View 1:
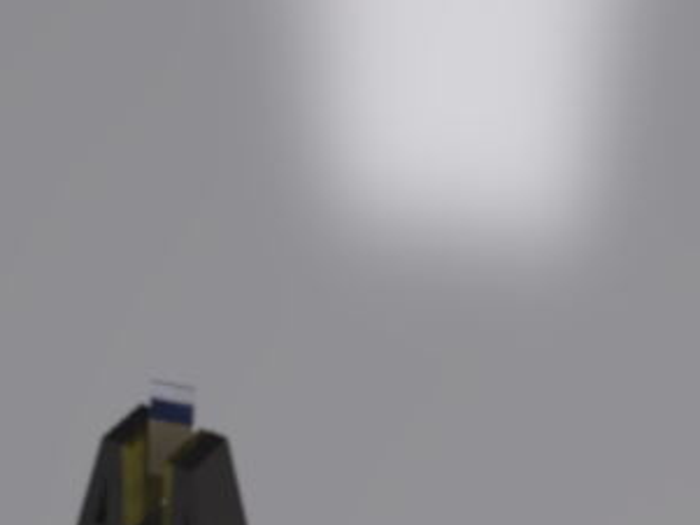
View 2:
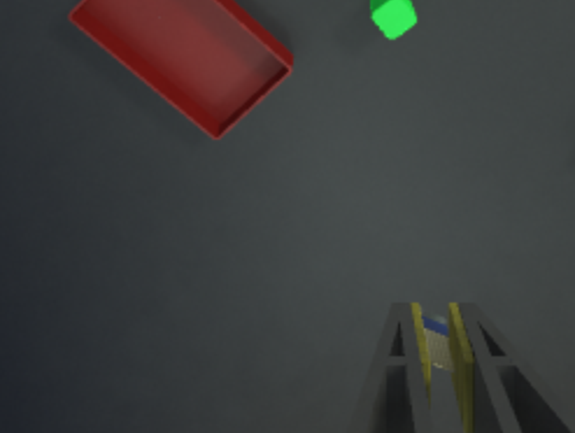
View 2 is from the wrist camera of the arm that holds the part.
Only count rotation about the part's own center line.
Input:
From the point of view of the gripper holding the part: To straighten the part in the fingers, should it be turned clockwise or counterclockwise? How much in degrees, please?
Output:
Counterclockwise, 21.4 deg
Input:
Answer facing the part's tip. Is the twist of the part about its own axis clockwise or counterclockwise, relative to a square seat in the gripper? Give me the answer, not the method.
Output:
Counterclockwise
